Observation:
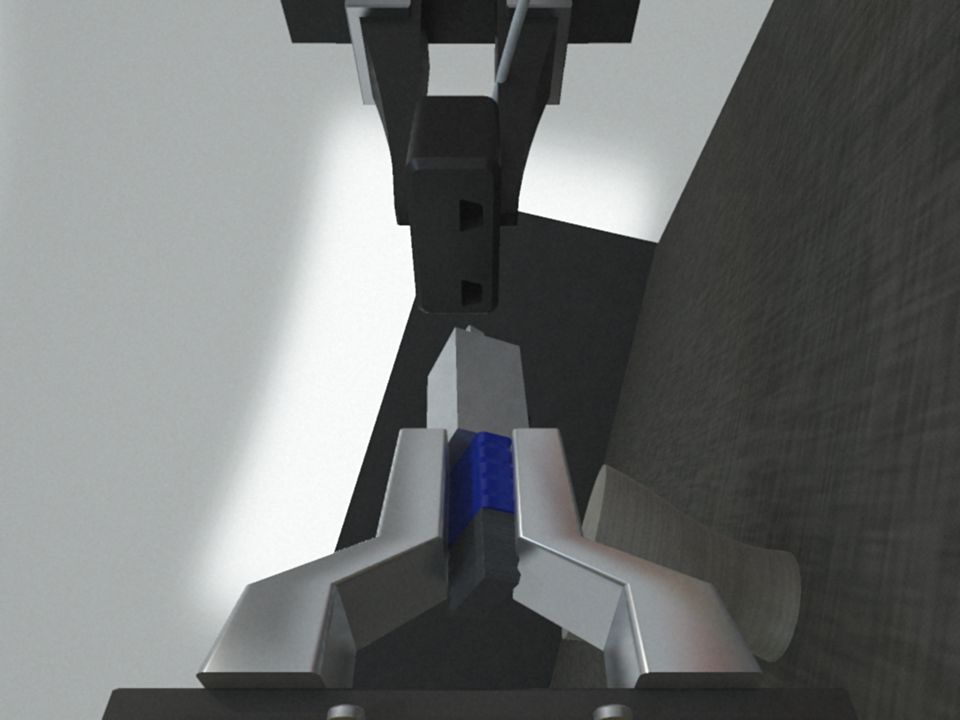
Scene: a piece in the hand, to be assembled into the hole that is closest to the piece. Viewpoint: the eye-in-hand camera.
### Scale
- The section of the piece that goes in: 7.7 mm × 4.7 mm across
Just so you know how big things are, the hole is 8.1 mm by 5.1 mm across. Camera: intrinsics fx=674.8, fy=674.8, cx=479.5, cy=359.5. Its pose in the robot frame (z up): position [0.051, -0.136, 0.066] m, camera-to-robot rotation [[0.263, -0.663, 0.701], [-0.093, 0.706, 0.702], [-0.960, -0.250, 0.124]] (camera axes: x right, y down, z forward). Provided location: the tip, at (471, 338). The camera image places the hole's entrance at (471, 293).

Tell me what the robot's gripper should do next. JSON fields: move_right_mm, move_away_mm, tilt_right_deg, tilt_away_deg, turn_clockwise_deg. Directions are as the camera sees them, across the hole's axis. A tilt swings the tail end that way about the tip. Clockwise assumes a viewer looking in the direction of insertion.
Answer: {"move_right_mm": -0.1, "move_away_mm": -4.8, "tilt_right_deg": -2, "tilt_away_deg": 0, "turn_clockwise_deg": -24}
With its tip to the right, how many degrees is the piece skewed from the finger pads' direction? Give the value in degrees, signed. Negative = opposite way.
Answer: -2
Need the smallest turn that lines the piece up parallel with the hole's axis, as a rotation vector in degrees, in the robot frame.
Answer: [0, 2, 0]
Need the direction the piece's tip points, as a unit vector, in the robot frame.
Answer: [0.95, 0.00, 0.30]
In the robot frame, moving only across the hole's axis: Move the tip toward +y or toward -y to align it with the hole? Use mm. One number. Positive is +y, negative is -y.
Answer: -4.8
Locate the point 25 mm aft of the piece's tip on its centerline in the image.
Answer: (475, 421)
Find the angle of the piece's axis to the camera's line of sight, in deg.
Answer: 43
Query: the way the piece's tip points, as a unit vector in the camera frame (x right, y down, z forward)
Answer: [-0.04, -0.71, 0.71]
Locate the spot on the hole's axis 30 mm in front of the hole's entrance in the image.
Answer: (470, 385)
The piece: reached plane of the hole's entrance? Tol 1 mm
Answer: no
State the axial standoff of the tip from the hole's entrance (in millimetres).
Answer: 10.5
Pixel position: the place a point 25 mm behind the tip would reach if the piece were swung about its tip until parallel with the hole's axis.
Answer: (470, 421)
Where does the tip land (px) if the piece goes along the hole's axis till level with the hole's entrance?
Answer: (472, 308)
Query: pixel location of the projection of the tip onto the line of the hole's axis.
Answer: (471, 322)
